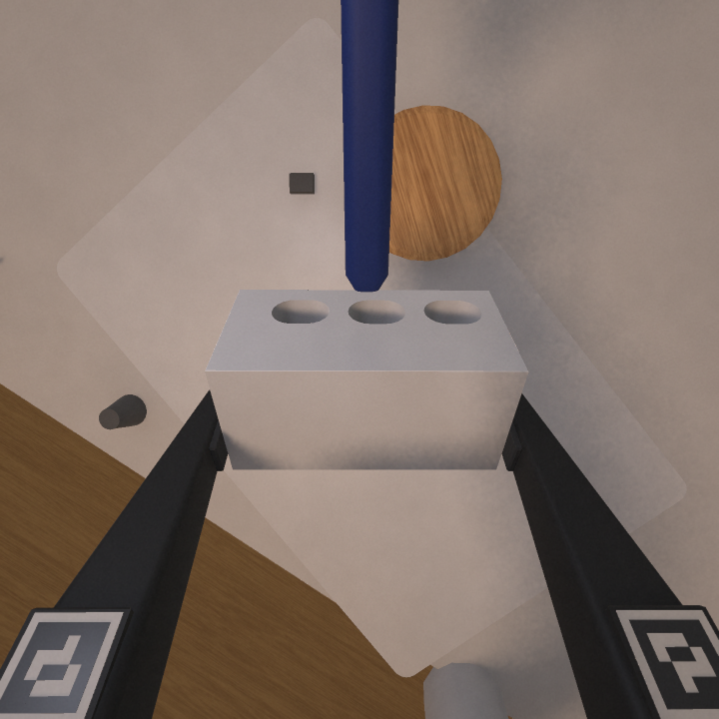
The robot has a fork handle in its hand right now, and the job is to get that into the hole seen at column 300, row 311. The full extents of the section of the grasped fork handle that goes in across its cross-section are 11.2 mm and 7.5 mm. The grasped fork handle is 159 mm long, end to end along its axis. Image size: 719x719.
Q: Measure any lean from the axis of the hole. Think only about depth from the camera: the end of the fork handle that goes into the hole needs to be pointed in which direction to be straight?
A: Away from the camera
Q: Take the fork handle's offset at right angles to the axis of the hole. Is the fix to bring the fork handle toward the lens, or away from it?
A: Away from the lens, 2.0 mm.
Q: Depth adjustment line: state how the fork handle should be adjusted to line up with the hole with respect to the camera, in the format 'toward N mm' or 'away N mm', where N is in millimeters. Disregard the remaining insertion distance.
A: away 2.0 mm
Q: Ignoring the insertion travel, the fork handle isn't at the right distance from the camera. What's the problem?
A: It's too close to the camera.
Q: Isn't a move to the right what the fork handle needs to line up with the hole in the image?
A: No
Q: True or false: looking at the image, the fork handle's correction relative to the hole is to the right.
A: False
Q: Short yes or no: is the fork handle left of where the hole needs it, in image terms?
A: No
